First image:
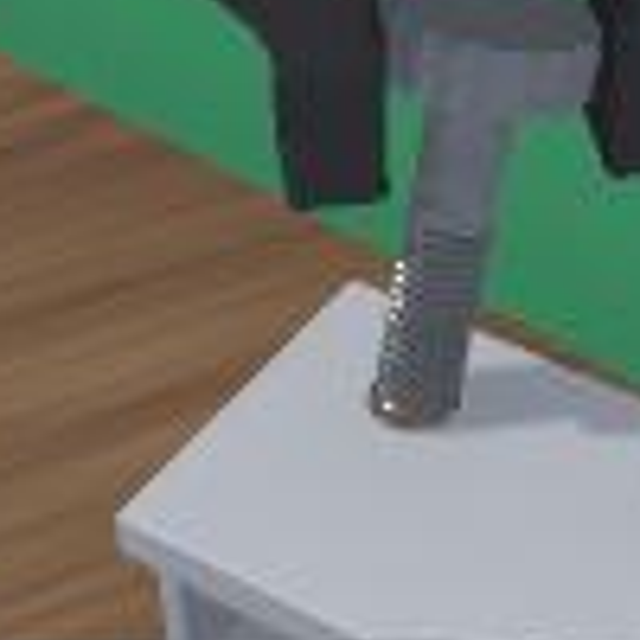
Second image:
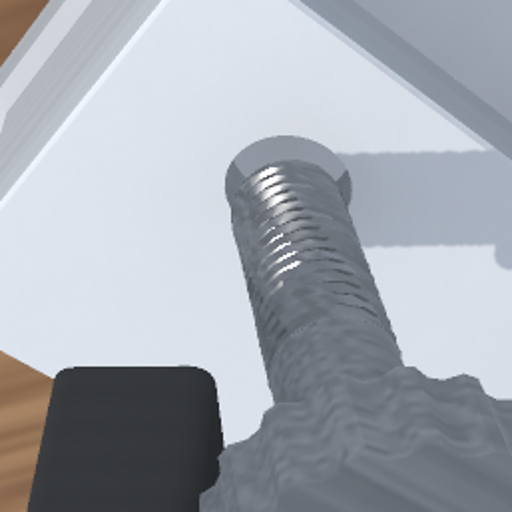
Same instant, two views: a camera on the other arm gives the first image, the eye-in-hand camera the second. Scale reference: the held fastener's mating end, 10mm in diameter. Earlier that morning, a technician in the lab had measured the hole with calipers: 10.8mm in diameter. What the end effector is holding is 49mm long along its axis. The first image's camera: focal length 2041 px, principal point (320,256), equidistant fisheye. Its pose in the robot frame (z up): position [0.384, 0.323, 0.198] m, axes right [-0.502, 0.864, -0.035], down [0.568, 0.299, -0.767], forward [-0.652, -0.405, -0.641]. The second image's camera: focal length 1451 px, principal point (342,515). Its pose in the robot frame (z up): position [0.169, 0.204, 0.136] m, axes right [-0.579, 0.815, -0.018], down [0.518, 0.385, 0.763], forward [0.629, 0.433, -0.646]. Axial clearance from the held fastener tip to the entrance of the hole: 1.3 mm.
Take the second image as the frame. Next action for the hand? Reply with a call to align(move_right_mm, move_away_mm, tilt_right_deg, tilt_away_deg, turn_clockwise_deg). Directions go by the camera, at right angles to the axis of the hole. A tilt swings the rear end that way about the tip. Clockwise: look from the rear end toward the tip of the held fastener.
align(-0.1, -1.2, -10, 10, 0)
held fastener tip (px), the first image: (415,398)
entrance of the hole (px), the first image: (414,398)
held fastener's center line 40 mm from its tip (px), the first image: (477,82)
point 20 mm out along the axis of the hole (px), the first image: (413,265)
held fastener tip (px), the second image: (287,210)
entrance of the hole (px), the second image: (288,189)
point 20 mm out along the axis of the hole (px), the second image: (277,352)
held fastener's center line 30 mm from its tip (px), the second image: (349,418)
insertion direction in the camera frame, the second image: [0.02, -0.76, 0.65]
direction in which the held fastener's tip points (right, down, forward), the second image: [-0.17, -0.64, 0.75]
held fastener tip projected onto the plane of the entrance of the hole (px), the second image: (288,201)
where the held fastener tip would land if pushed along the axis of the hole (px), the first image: (415,405)
